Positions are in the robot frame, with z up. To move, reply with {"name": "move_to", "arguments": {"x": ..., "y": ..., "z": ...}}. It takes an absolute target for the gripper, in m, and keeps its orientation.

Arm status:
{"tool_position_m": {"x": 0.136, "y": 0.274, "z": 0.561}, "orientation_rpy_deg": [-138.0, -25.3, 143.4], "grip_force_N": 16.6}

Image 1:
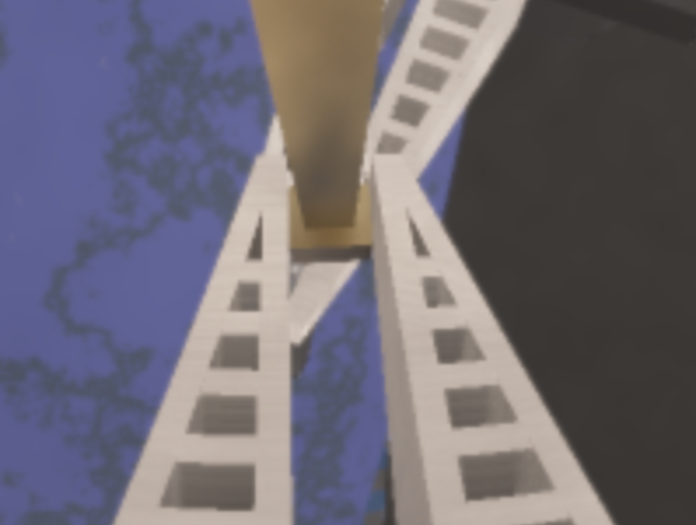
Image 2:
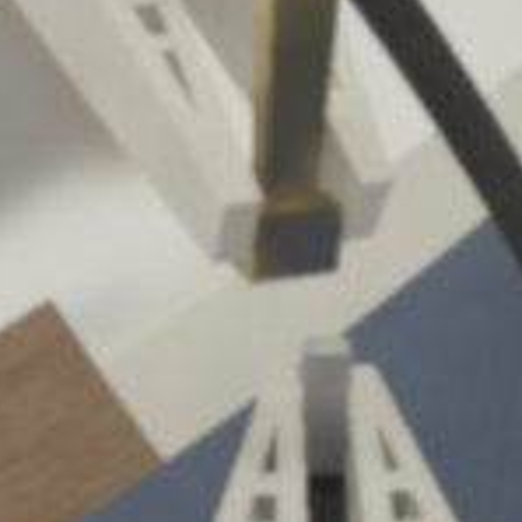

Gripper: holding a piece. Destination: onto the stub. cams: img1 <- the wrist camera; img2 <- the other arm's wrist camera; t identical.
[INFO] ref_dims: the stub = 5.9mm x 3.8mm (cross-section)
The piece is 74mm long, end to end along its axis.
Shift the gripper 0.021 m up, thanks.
{"name": "move_to", "arguments": {"x": 0.136, "y": 0.274, "z": 0.582}}
